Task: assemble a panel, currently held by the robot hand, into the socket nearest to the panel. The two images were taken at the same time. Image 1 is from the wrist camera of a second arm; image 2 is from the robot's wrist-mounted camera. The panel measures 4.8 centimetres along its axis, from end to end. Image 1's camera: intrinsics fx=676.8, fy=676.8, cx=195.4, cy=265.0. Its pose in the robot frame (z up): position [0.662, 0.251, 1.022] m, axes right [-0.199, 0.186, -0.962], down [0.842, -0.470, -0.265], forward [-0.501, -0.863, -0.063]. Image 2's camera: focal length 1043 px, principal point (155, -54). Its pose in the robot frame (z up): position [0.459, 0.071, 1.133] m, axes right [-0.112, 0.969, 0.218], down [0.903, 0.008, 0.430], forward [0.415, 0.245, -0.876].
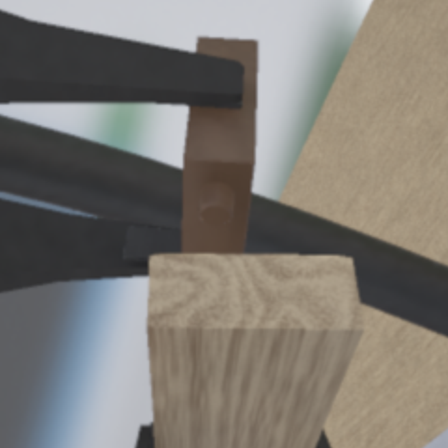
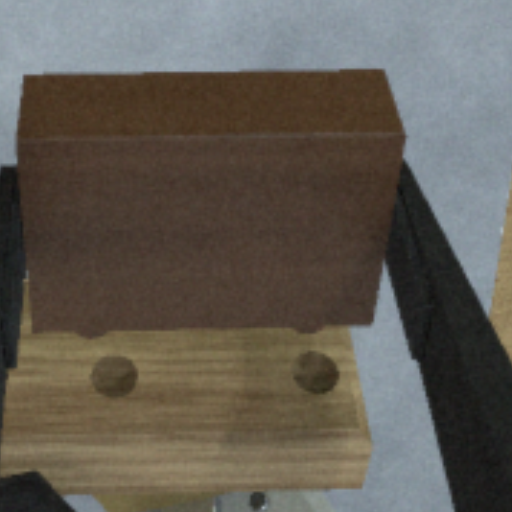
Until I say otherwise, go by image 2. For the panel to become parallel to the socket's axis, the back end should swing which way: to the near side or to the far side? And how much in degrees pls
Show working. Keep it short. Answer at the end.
If it were straight, the panel would be seen about 34° from end-on
It's seen about 38° from end-on
Its back end leans 38 - 34 = 4° to the far side, so its leading end points to the near side
=> 4 deg to the near side

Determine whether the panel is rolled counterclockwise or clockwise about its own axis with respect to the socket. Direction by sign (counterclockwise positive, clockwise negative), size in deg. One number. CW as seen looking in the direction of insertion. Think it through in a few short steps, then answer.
Across its leading end, its midline runs from (71, 323) to (326, 318)
Matched to the socket, that would run from (71, 323) to (326, 318)
So it's rolled about 0°
=> 0

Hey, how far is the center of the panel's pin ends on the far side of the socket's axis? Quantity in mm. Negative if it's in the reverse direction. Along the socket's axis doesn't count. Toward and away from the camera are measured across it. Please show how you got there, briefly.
Image 2: leading end at (199, 320), socket at (215, 374)
Image 1: leading end at (211, 268), socket at (216, 325)
Let g be the gap along the axis, d the offset away from image 2's camera, and s the offset to the right in image 2
s ≈ -3.4 mm
In image 2 it looks 7.9 mm out along the axis: 0.52 g + 0.85 d + 0.01 s = 7.9
In image 1 it looks 12.7 mm out along the axis: 0.85 g + 0.04 d + 0.52 s = 12.7
Solving: g = 17.1 mm, d = -1.1 mm
=> -1.1

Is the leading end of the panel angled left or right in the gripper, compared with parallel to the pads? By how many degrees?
0 deg

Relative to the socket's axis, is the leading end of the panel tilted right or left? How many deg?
1 deg right
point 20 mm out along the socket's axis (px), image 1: (215, 248)
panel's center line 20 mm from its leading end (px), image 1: (216, 202)
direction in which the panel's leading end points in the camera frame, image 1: [-0.07, 0.80, -0.60]
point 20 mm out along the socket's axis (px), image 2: (220, 306)
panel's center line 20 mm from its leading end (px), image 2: (202, 237)
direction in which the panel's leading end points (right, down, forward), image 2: [-0.01, 0.85, 0.53]
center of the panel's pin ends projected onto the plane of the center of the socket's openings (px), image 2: (195, 377)
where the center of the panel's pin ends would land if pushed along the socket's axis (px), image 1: (213, 334)

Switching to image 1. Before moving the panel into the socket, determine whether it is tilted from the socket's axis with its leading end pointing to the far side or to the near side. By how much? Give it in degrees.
0 deg
